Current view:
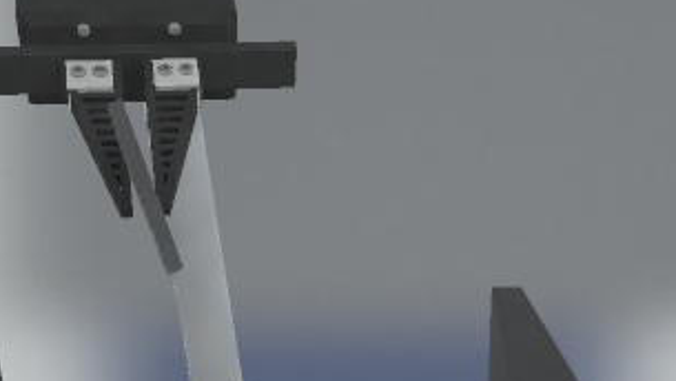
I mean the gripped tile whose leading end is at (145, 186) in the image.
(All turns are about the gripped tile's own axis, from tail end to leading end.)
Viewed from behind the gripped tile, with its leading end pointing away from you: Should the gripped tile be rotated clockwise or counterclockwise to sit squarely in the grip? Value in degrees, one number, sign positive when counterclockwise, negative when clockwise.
16
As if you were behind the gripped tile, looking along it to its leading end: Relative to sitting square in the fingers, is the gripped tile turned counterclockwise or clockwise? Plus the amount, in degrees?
Clockwise, 16 deg
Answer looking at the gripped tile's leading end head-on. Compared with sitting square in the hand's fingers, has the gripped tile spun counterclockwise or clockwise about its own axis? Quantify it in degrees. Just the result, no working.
Counterclockwise, 16 deg
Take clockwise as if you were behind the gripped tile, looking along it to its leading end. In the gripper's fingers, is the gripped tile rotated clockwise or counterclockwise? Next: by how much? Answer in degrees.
Clockwise, 16 deg
